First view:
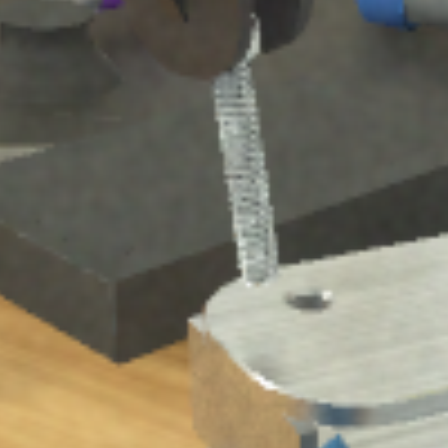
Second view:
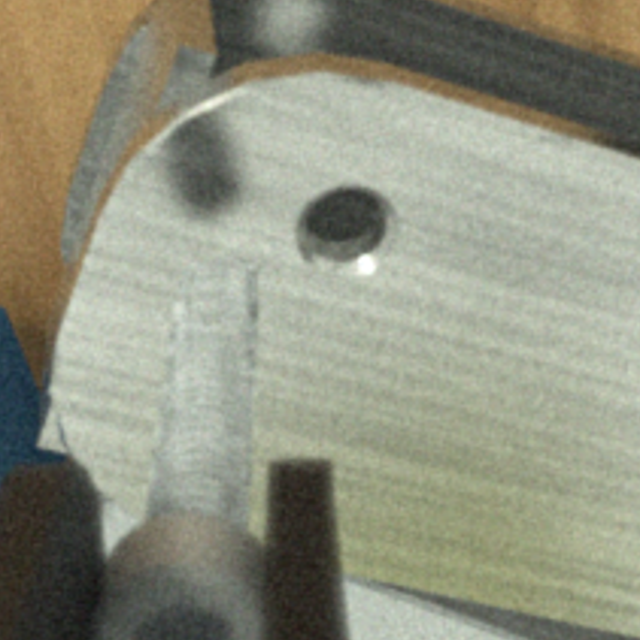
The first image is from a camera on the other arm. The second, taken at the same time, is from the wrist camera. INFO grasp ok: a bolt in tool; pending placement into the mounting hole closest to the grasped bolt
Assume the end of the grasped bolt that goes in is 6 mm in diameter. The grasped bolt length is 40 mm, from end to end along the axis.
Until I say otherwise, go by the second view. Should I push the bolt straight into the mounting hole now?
No. Tilt the bolt's tail end 4.8° to the right and 5.2° away from the viewer, pivoting on its tip. Move the bolt 0.0104 m to the right and 0.0020 m away from the viewer. Then slide it straight in.
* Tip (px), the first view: (261, 277)
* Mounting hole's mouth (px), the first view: (309, 299)
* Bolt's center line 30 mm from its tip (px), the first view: (233, 89)
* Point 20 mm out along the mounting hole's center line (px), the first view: (310, 181)
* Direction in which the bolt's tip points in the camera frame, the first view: [0.06, 0.81, 0.59]
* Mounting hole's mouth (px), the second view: (347, 231)
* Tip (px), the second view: (219, 282)
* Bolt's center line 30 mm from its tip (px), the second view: (196, 521)
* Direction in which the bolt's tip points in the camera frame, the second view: [0.01, -0.45, 0.89]
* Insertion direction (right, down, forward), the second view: [-0.08, -0.52, 0.85]
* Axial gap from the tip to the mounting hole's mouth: 0.0073 m
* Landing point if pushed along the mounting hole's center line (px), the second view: (214, 234)
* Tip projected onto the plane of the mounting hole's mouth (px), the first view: (261, 320)
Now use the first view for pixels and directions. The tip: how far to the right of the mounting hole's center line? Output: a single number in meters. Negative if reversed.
-0.0075
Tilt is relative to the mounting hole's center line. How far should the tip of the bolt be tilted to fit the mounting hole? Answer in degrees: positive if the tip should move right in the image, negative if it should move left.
-7.0°
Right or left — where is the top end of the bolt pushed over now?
It is pushed over to the left.
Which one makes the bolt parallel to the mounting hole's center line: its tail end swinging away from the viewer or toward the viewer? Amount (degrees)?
Away, 1.0°
